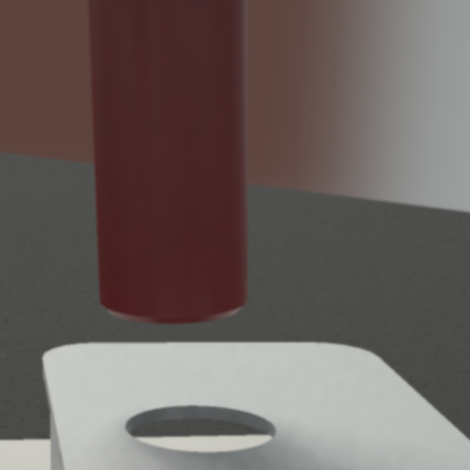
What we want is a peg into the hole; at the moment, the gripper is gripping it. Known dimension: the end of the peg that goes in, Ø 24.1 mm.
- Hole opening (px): (200, 427)

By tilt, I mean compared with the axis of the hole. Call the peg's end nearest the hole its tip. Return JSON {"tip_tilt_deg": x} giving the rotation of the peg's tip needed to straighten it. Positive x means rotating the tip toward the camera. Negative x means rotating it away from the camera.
{"tip_tilt_deg": 2}

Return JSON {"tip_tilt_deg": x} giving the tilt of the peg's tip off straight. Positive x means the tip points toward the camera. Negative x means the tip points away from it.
{"tip_tilt_deg": -2}
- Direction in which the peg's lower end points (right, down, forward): [-0.02, 0.95, 0.31]
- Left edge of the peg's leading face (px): (108, 307)

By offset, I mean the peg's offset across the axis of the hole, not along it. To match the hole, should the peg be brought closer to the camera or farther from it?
Closer

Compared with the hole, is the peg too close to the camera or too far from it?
Too far
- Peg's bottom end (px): (174, 307)
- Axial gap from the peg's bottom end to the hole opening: 18.8 mm
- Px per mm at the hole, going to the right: 6.1

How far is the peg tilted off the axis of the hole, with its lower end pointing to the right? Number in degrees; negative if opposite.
3

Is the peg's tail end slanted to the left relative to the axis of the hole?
Yes
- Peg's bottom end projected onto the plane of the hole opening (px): (170, 416)
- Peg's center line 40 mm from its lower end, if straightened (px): (181, 56)

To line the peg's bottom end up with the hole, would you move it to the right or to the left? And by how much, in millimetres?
Right, 5.1 mm
